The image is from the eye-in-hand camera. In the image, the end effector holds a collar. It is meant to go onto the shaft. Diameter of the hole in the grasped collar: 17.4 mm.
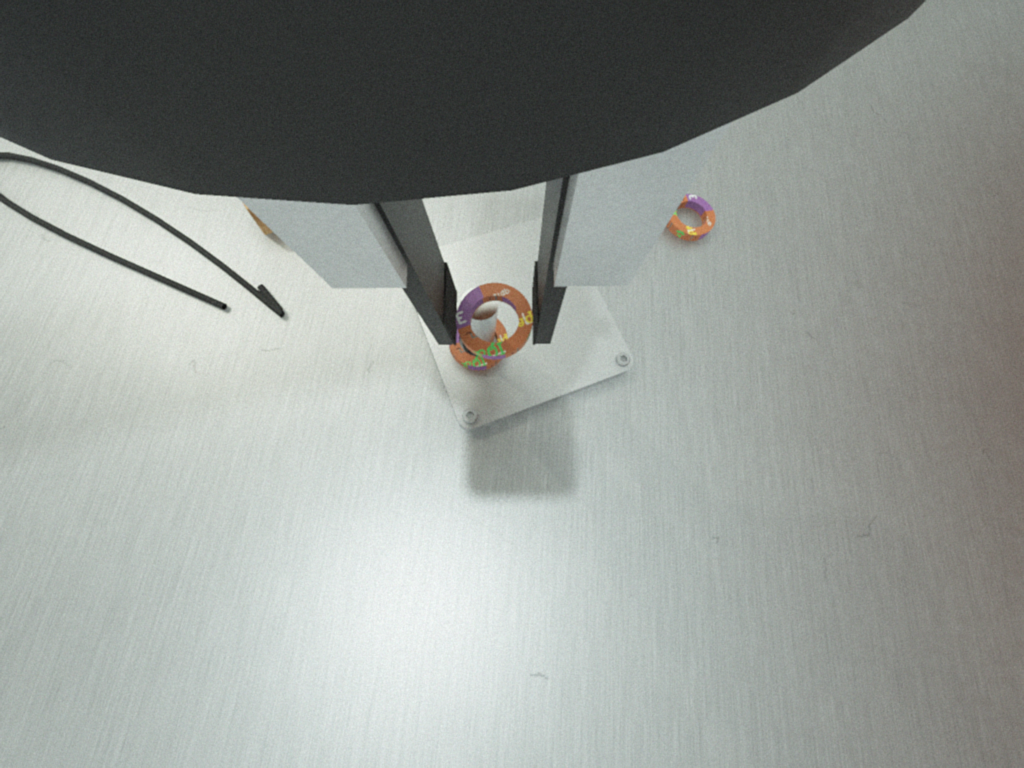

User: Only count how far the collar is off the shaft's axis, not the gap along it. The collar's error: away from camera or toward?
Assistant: Toward the camera.
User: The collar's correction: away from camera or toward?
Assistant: Away from the camera.
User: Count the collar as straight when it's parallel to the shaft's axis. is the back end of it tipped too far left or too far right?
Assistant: left
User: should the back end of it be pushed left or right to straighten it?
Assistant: right
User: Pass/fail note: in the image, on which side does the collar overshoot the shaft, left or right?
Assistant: Right
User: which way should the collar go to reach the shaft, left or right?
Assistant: left
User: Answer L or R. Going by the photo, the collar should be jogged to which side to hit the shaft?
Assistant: L
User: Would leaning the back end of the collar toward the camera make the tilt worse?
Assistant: Yes
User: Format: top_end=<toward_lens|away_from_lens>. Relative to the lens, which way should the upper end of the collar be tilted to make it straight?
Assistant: top_end=away_from_lens
